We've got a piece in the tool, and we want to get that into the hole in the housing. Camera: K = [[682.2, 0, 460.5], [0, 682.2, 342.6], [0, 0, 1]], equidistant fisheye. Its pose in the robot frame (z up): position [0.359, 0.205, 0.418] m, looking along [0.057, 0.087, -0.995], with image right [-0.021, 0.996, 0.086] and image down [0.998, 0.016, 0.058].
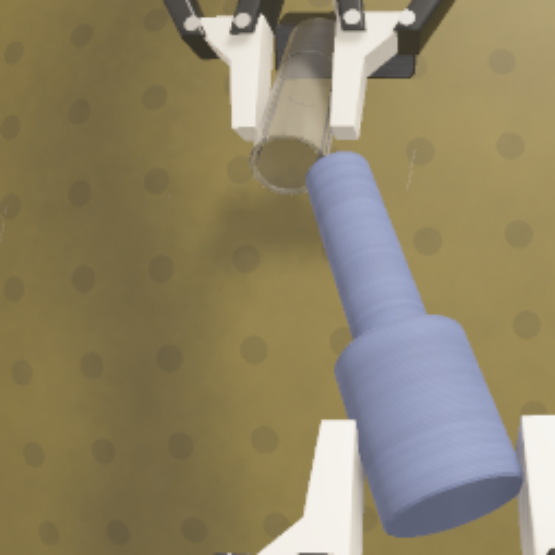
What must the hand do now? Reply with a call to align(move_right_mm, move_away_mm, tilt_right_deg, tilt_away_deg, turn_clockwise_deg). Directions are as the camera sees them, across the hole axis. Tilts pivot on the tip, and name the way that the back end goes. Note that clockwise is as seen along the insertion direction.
align(-12.9, 4.1, -19, -2, 0)
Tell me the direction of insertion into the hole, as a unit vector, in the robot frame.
[-0.75, 0.00, -0.66]
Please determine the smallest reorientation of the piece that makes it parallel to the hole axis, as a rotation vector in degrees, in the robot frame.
[12, -6, -14]
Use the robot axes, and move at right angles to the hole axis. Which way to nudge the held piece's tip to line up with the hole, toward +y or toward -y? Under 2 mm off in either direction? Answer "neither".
-y
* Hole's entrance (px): [287, 165]
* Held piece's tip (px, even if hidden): [336, 171]
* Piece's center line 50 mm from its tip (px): [389, 326]
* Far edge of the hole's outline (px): [283, 190]
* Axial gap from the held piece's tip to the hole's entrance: 3.9 mm
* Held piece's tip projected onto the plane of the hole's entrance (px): [337, 162]
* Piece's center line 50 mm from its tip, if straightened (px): [315, 319]
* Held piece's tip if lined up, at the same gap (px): [285, 174]
